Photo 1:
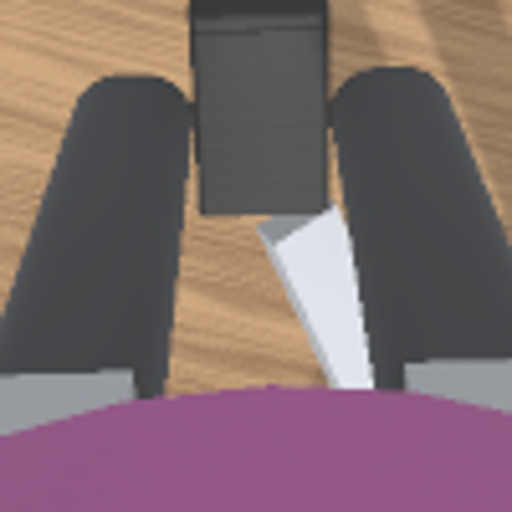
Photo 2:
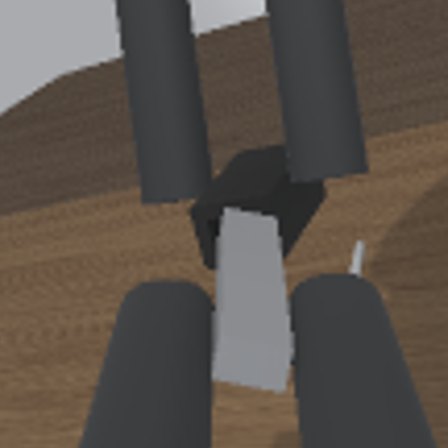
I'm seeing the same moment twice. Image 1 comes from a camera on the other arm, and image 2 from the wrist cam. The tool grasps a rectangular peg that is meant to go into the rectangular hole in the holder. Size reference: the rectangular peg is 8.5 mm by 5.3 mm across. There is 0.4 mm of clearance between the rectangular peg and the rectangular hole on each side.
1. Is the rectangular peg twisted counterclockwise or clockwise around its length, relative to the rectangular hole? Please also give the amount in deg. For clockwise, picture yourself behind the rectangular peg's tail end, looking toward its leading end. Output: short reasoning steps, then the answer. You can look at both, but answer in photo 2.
Across its leading end, its midline runs from (221, 223) to (273, 233)
Matched to the rectangular hole, that would run from (221, 234) to (273, 221)
So it's rolled about 26° clockwise
So: 26° clockwise
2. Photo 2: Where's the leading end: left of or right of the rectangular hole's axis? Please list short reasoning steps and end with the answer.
Leading end at (247, 228), rectangular hole at (237, 233)
Gap along the axis ≈ 3.5 mm
Pushed straight in, it lands at (253, 219)
Its miss has a component of 16.7 px right
Scale that way ≈ 5.85 px/mm
Offset = 16.7 / 5.85 = 2.9 mm
So: Right
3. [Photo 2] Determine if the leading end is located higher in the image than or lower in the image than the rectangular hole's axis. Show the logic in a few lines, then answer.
Leading end at (247, 228), rectangular hole at (237, 233)
Gap along the axis ≈ 3.5 mm
Pushed straight in, it lands at (253, 219)
Its miss has a component of 16.0 px up in the image
Scale that way ≈ 5.55 px/mm
Offset = 16.0 / 5.55 = 2.9 mm
So: Higher
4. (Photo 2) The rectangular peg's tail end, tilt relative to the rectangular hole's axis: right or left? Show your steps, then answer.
Leading end at (247, 228)
50 mm back along its center line: (250, 319)
If it were straight, that would be at (132, 381)
The difference has a component of 111.8 px right
At about 7.47 px/mm, that's 111.8 / 7.47 = 15.0 mm
Its tail end leans asin(15.0 / 50) = 17° that way, so its leading end points left
So: Right
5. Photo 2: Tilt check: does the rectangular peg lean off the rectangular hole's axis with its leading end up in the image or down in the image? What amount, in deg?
11° down
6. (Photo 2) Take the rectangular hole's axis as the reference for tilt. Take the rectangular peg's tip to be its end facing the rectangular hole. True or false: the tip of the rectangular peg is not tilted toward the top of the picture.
True
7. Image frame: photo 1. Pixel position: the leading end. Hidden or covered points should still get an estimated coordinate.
(295, 216)
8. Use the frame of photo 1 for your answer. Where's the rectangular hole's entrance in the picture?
(263, 181)
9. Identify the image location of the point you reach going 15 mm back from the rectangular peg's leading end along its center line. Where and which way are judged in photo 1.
(341, 316)
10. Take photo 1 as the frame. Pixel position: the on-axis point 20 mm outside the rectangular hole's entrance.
(267, 312)
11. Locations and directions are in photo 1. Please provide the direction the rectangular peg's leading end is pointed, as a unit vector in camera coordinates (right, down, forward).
[-0.37, -0.86, -0.36]
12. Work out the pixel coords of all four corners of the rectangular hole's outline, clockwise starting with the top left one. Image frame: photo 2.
(206, 220), (258, 212), (268, 246), (216, 253)
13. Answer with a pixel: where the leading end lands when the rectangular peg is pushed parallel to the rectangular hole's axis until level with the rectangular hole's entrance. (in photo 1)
(295, 192)
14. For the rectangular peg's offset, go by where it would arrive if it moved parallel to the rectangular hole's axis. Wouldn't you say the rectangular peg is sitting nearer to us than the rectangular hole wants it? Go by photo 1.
Yes
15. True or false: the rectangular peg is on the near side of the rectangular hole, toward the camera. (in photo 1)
True
